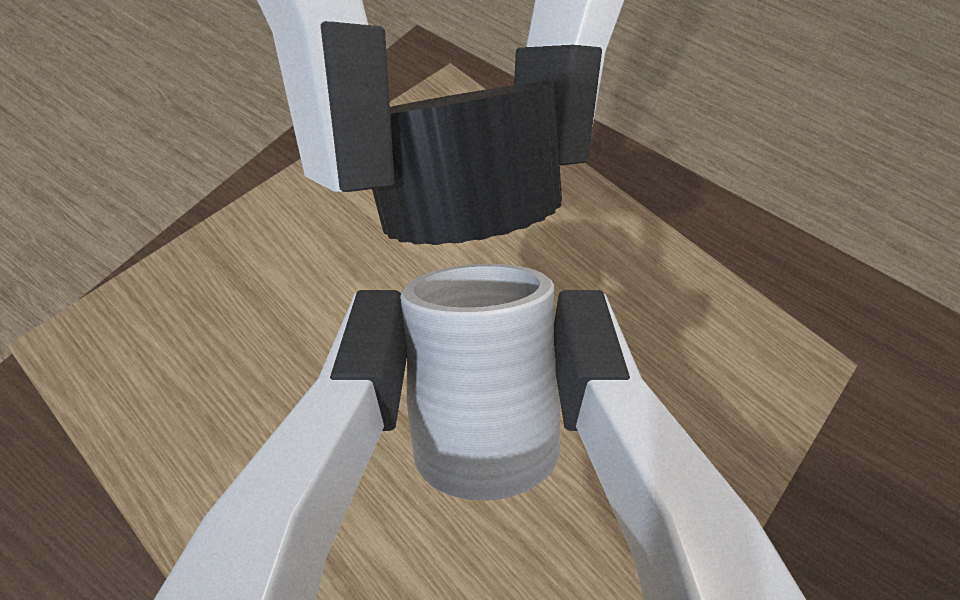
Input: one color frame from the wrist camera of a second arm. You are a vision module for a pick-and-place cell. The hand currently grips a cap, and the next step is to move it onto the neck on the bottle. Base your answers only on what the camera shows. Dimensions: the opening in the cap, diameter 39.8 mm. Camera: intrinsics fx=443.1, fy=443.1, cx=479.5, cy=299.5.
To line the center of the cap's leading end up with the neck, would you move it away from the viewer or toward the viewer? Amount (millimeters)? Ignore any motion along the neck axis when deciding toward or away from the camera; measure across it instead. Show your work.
Leading end at (471, 211), neck at (476, 284)
Gap along the axis ≈ 17.0 mm
Pushed straight on, it lands at (475, 274)
Its miss has a component of 9.5 px away from the viewer
Scale that way ≈ 1.18 px/mm
Offset = 9.5 / 1.18 = 8.1 mm
So: 8.1 mm toward

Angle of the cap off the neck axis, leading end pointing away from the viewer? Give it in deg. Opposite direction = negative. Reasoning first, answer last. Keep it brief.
If it were straight, the cap would be seen about 81° from end-on
It's seen about 74° from end-on
Its tail end leans 81 - 74 = 7° toward the viewer, so its leading end points away from the viewer
So: 7

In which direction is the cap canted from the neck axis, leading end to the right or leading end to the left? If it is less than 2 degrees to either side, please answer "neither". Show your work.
Leading end at (471, 211)
20 mm back along its center line: (457, 129)
If it were straight, that would be at (466, 127)
The difference has a component of 8.6 px to the left
At about 4.21 px/mm, that's 8.6 / 4.21 = 2.0 mm
Its tail end leans asin(2.0 / 20) = 6° that way, so its leading end points to the right
So: right
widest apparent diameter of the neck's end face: 147 px
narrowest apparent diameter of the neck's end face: 48 px
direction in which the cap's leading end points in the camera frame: [0.15, 0.88, 0.45]
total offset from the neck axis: 8.1 mm
